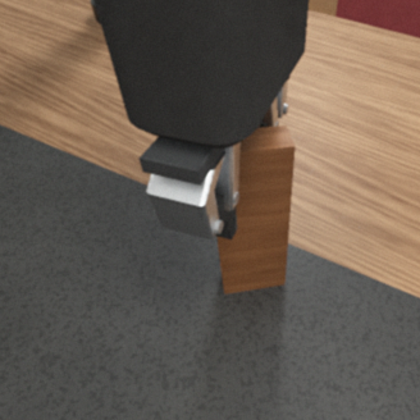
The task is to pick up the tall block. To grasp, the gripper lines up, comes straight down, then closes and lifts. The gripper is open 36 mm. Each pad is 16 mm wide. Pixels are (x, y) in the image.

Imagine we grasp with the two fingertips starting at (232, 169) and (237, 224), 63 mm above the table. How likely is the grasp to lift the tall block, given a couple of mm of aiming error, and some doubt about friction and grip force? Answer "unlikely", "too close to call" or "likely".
likely
